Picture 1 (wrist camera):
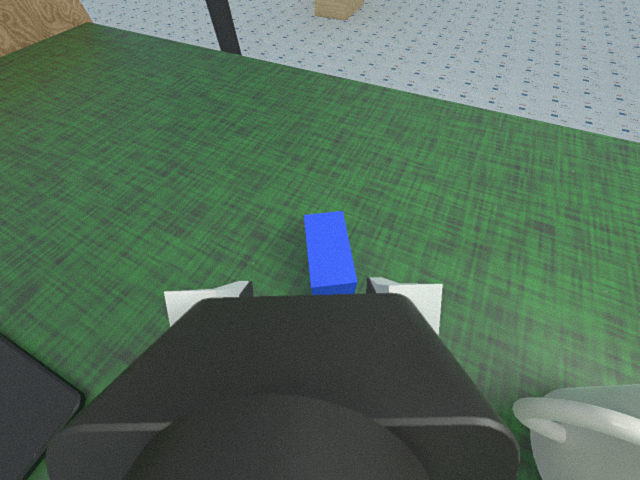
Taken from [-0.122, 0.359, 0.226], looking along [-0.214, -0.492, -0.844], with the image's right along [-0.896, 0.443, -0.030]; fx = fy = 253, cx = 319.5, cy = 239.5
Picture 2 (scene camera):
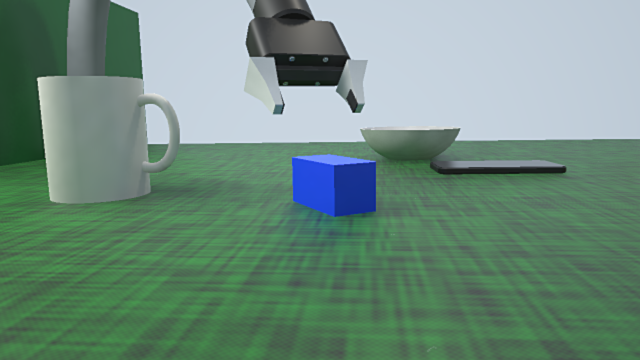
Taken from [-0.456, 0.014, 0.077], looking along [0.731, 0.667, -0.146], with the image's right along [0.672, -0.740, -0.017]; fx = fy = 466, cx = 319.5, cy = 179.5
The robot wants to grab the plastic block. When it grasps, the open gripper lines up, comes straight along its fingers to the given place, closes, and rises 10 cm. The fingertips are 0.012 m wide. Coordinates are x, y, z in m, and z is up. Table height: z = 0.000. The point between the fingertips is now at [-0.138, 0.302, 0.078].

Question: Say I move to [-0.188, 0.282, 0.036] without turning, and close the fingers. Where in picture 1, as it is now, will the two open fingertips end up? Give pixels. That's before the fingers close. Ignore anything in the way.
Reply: [315, 262] and [398, 260]

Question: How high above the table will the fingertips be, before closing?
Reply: 0.036 m

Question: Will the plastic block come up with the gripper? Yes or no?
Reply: No
